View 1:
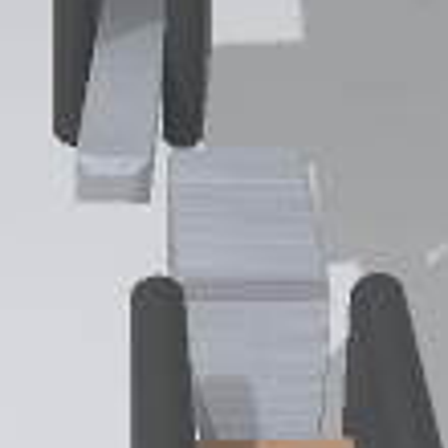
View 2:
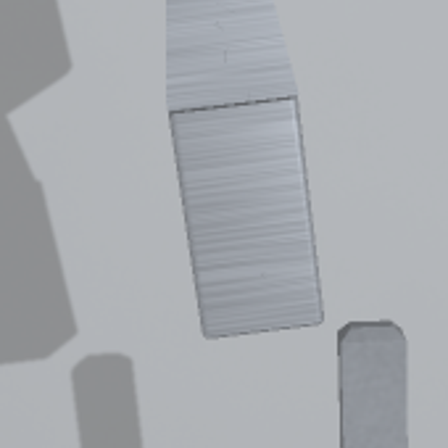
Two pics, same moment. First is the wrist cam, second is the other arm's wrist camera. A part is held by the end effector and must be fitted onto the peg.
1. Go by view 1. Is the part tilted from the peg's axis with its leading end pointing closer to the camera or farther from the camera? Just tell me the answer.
Farther
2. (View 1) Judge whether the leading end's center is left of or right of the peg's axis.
Right
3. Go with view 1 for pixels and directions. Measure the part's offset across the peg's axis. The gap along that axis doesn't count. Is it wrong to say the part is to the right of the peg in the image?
No
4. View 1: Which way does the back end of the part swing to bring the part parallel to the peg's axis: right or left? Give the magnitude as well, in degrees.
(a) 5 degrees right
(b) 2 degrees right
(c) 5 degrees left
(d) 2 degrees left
c
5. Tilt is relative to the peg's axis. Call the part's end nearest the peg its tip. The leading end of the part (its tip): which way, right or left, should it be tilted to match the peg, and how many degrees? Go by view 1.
Right, 5°
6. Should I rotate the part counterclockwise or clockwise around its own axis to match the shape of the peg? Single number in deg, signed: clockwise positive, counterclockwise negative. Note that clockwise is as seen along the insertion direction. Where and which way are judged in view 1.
0
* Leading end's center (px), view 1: [234, 198]
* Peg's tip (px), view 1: [112, 186]
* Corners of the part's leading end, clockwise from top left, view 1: [167, 147], [305, 146], [300, 246], [166, 248]
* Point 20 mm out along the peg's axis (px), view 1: [89, 343]
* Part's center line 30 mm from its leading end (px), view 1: [263, 433]
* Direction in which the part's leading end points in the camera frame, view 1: [-0.06, -0.48, 0.88]
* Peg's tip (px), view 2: [371, 324]
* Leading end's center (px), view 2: [263, 318]
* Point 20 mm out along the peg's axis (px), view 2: [366, 86]
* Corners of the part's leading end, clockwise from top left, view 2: [204, 311], [319, 296], [325, 325], [202, 341]
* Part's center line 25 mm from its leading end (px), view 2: [221, 16]
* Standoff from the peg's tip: 1 mm
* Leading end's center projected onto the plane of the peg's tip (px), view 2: [263, 328]
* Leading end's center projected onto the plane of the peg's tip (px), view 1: [235, 191]
